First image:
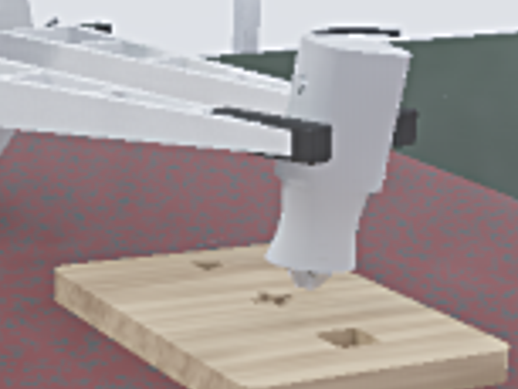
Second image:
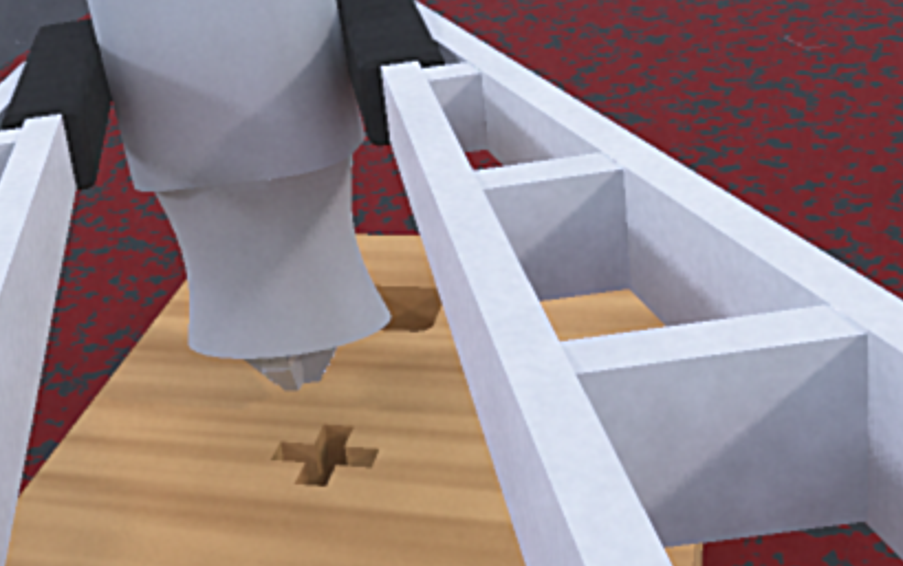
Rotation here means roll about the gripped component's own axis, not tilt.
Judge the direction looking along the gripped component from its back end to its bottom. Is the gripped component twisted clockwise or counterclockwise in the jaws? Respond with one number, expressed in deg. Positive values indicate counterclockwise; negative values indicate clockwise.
-20

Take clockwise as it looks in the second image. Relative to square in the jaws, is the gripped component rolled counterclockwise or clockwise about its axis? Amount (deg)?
20° clockwise

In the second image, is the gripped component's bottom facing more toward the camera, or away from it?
Away

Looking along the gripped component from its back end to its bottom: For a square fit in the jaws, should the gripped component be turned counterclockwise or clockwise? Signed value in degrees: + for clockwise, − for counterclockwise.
-20

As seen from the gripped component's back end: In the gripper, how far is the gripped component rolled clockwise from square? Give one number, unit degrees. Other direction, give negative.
20
